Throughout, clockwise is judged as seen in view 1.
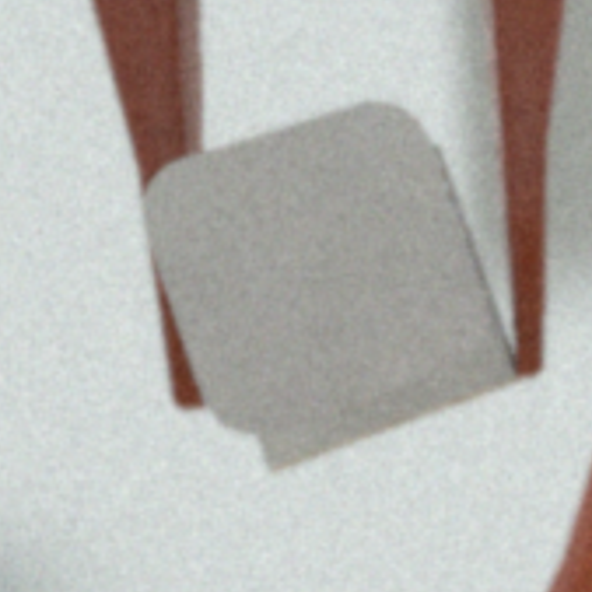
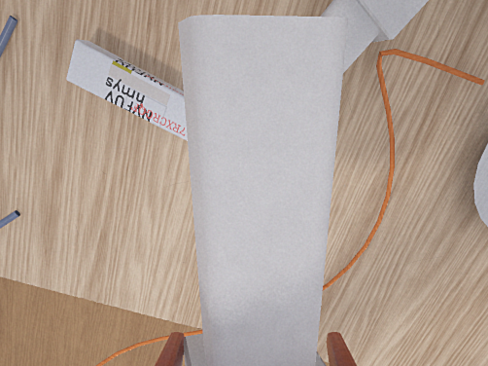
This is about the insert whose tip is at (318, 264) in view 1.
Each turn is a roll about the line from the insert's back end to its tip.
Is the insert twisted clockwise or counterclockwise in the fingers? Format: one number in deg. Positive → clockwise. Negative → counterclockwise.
-15
